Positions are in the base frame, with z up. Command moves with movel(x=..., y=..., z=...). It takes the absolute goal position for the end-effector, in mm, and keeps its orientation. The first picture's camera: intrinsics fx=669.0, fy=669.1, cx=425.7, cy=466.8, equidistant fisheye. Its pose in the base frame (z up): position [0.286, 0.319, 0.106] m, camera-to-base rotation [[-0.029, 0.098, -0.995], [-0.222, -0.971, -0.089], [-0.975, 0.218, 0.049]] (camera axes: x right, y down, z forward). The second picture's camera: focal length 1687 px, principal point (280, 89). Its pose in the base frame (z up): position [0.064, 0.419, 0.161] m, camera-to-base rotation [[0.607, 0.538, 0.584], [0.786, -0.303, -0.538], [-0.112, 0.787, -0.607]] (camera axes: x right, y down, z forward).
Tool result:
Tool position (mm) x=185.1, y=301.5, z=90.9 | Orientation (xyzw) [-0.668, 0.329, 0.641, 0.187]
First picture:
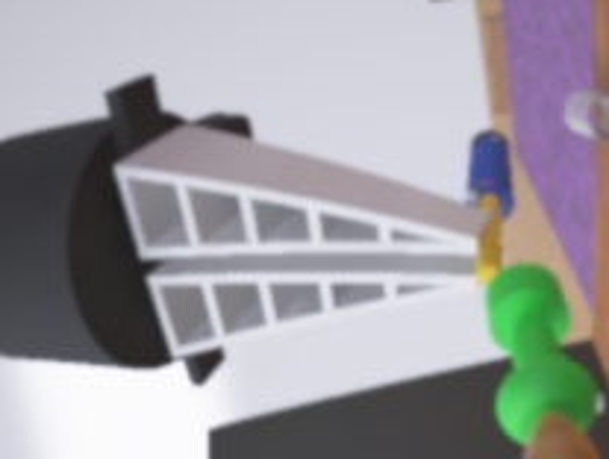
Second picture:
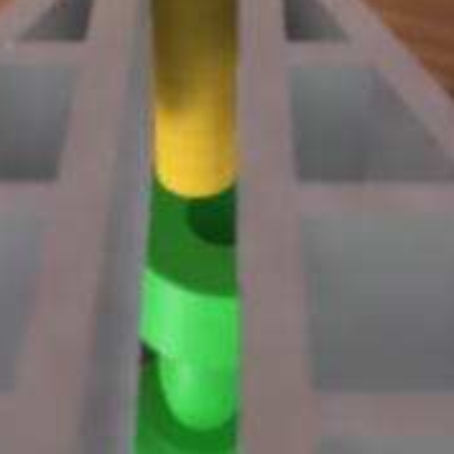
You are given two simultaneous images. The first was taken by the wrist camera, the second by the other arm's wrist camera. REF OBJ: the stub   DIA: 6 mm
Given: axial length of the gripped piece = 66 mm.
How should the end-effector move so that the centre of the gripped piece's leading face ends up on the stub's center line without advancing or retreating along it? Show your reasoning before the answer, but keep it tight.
Now at x=185.1, y=301.5, z=90.9
Move by x=-1.7, y=0.0, z=7.0
x: 185.1 - 1.7 = 183.4
y: 301.5 + 0.0 = 301.5
z: 90.9 + 7.0 = 97.9
Answer: movel(x=183.4, y=301.5, z=97.9)
